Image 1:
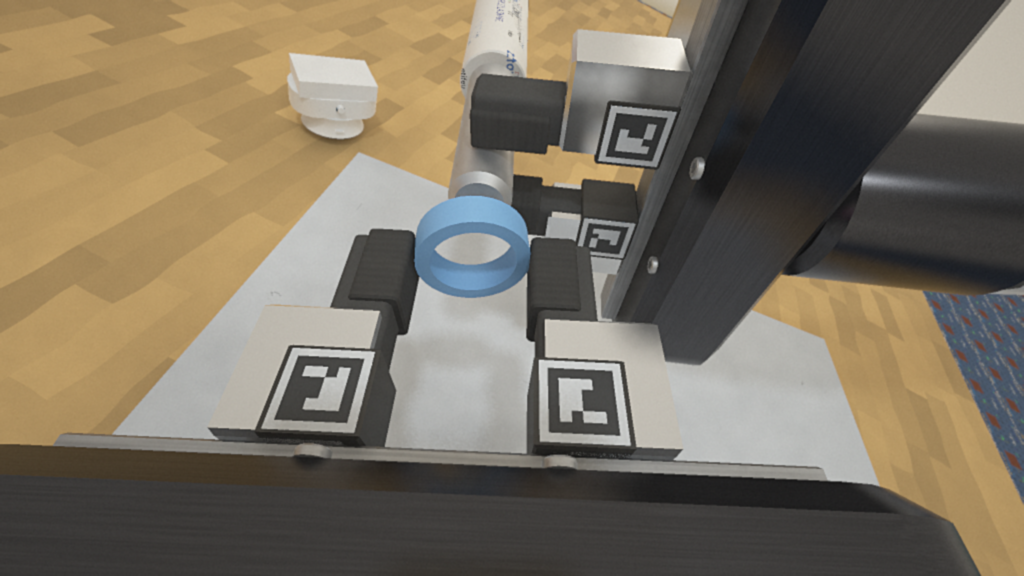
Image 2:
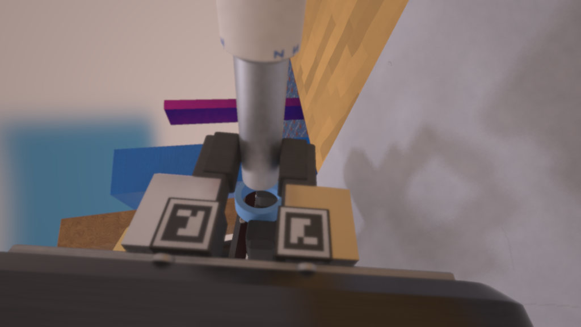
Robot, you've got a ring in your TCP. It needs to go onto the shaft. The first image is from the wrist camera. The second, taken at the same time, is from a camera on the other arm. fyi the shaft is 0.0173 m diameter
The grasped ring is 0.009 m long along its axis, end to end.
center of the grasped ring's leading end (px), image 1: (472, 237)
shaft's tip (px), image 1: (479, 203)
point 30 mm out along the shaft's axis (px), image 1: (469, 292)
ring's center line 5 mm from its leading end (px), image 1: (473, 252)
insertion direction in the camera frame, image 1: [0.03, -0.79, 0.62]
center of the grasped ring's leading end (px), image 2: (260, 193)
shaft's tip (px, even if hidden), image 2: (260, 178)
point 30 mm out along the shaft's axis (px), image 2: (260, 212)
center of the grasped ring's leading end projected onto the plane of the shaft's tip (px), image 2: (260, 177)
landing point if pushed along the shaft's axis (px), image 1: (476, 203)

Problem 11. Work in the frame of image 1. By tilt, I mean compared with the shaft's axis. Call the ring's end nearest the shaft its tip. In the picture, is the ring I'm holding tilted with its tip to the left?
Yes

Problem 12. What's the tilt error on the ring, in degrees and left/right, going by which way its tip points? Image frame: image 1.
7° left

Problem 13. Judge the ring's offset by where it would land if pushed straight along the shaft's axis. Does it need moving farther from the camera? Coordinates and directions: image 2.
No.

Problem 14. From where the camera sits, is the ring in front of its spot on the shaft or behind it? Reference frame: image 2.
behind
